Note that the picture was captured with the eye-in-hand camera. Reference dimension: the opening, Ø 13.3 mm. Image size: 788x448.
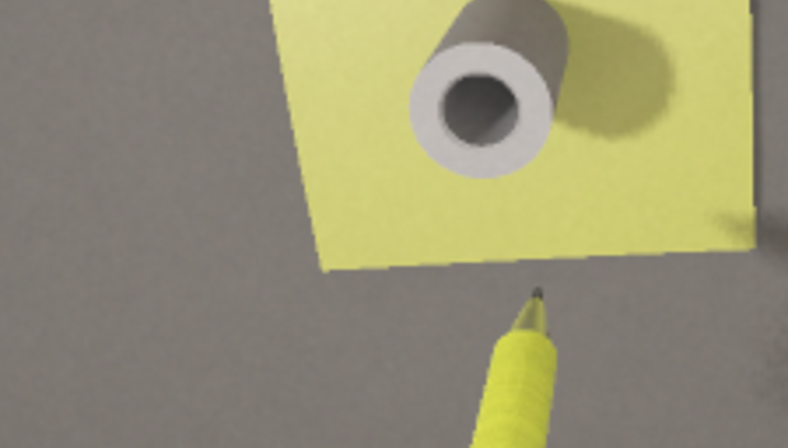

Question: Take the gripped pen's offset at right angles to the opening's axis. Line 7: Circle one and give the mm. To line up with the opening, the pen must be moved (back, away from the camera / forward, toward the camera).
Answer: Forward, toward the camera, 21 mm
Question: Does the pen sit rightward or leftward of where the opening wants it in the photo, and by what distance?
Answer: Rightward, 18 mm
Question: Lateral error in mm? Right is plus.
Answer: 18 mm
